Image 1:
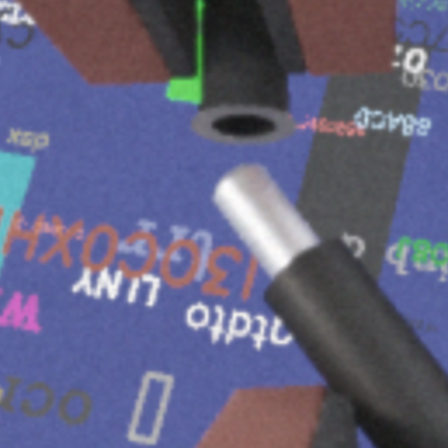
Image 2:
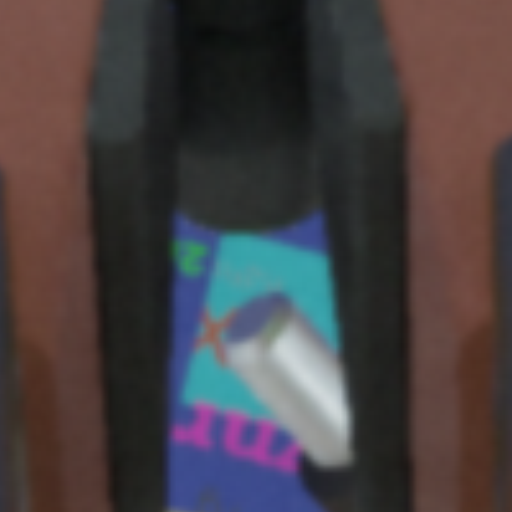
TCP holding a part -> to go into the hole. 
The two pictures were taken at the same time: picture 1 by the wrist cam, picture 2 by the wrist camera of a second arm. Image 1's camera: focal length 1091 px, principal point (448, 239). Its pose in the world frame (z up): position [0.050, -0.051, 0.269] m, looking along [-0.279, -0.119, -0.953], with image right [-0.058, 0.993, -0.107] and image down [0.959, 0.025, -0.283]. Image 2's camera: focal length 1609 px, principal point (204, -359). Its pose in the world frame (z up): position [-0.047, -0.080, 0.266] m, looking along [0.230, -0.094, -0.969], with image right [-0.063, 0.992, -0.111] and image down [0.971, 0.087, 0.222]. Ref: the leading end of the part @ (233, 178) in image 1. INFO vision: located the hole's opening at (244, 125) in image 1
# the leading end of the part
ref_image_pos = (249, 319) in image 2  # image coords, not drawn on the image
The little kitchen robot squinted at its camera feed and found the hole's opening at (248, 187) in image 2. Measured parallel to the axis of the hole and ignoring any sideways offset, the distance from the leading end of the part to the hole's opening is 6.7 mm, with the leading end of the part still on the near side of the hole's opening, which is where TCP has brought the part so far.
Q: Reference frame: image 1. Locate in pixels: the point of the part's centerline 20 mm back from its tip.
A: (364, 348)

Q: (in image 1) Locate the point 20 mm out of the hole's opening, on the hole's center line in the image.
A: (244, 328)

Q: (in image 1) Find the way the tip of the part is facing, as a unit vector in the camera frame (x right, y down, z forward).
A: [-0.61, -0.76, 0.20]

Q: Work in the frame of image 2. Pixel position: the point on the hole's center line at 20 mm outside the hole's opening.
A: (259, 451)

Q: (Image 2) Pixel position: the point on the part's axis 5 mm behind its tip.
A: (297, 373)

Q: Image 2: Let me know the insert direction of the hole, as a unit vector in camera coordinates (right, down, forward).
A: [-0.04, -0.97, -0.24]

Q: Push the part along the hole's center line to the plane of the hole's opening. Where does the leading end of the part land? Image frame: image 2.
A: (245, 224)

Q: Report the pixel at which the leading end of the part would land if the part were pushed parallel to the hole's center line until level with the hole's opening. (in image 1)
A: (233, 110)

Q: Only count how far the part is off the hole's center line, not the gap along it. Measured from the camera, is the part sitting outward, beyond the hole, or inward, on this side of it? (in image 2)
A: Inward

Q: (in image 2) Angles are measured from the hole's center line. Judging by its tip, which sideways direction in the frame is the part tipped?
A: Left

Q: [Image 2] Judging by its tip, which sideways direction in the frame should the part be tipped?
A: Right

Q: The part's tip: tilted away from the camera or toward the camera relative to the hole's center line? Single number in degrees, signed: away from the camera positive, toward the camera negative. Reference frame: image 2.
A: -0.6

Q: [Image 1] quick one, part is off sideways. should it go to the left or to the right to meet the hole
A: to the right

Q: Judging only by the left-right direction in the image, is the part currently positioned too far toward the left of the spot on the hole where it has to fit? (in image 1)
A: Yes

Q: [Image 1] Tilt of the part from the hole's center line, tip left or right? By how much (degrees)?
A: 34.5 degrees left

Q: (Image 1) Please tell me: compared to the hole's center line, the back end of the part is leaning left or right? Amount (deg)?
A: 34.5 degrees right
